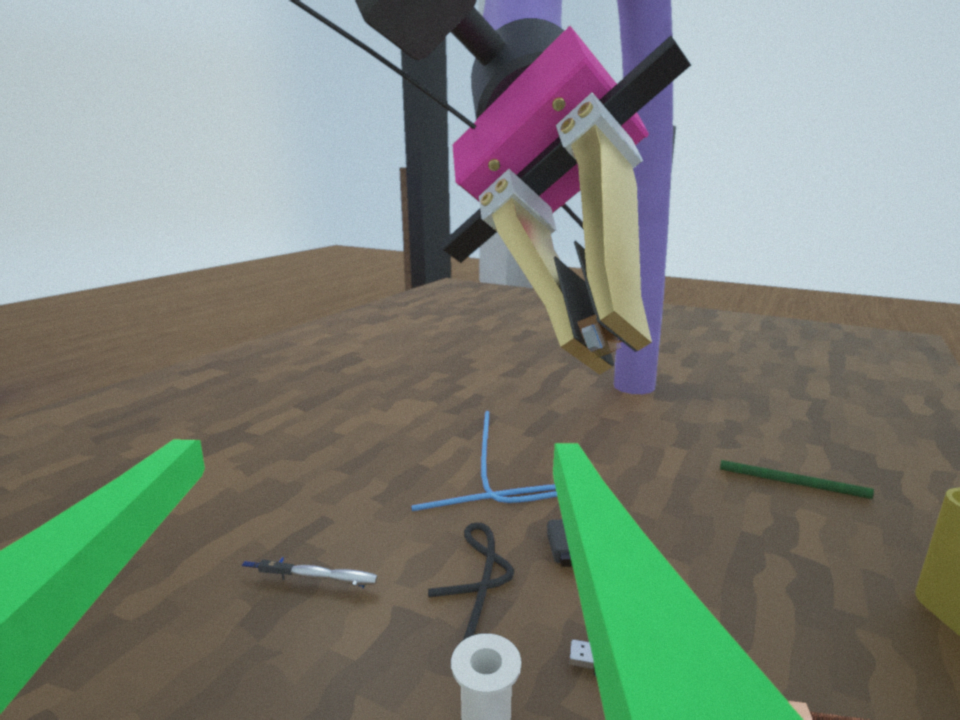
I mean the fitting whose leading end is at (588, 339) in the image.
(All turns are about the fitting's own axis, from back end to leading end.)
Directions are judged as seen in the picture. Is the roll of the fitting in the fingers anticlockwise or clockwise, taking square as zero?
clockwise
